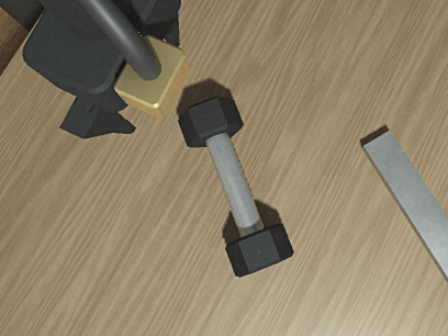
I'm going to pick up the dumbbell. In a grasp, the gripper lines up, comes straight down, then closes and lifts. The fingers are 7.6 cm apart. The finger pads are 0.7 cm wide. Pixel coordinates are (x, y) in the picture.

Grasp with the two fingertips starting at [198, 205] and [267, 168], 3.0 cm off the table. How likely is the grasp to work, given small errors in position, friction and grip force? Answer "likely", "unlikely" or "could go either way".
could go either way
